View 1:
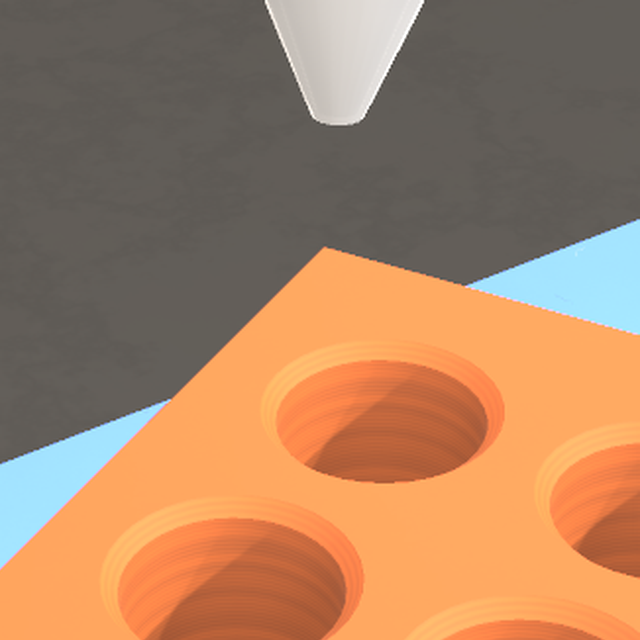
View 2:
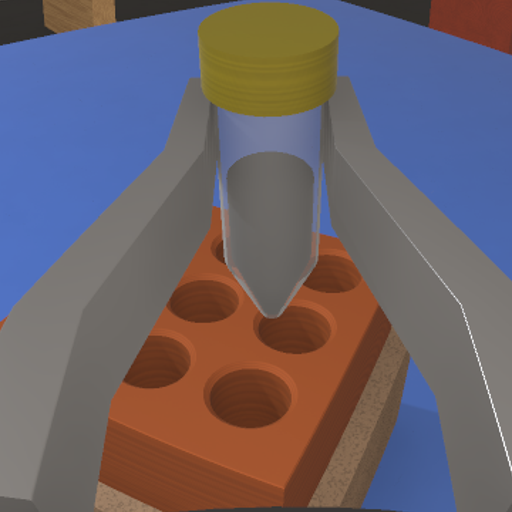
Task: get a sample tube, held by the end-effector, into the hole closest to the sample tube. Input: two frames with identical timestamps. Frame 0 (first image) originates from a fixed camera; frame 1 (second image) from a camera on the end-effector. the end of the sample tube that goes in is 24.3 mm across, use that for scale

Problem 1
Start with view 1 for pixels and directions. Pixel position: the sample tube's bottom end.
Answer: x=337, y=115
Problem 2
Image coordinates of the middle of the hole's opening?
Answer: x=381, y=408
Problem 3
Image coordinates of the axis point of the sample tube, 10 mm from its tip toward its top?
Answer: x=341, y=33
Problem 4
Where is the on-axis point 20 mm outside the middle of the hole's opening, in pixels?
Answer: x=384, y=275
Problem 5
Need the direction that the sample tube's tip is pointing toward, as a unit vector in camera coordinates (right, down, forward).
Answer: [0.03, 0.86, 0.52]
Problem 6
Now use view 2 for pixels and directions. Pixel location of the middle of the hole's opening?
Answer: x=250, y=393
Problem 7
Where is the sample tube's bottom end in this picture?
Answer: x=272, y=310
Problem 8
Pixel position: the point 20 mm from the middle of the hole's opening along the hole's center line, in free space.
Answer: x=250, y=348
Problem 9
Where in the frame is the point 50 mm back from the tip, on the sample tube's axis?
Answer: x=270, y=164
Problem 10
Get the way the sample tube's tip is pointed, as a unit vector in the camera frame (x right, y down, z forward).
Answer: [0.01, 0.84, 0.54]
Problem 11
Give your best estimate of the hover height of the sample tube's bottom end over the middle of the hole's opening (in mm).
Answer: 39.3 mm
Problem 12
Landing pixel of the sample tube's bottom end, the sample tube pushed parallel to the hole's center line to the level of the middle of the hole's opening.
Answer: x=269, y=403
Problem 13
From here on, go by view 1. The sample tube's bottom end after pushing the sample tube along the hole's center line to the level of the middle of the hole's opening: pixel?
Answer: x=335, y=386
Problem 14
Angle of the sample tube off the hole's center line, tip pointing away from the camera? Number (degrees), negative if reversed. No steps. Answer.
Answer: -7
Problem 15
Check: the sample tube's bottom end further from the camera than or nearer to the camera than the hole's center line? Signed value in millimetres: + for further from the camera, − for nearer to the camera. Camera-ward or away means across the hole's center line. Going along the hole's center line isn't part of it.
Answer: 4.7
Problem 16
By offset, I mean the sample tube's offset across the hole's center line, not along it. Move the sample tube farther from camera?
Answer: No
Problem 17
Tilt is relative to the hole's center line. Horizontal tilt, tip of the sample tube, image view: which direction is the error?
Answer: Left
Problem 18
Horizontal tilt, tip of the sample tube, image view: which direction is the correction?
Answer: Right
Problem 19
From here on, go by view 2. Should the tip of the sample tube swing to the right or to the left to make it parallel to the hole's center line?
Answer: Left
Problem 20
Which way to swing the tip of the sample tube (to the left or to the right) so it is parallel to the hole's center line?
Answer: Left
